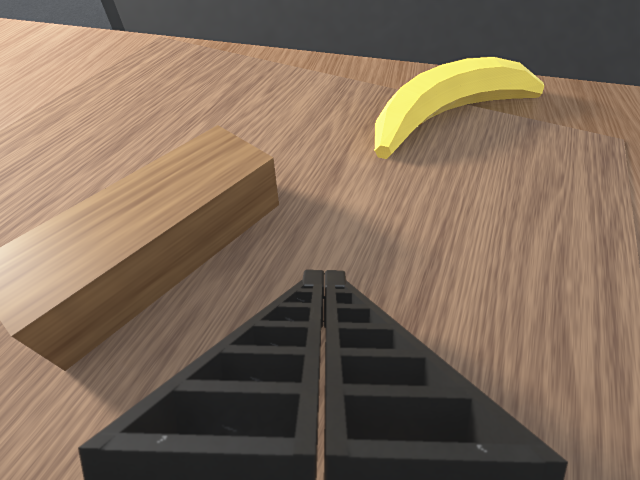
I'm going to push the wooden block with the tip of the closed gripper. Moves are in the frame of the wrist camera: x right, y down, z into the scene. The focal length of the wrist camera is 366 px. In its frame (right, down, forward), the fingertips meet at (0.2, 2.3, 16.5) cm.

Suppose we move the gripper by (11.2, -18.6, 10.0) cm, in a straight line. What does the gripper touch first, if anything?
Nothing
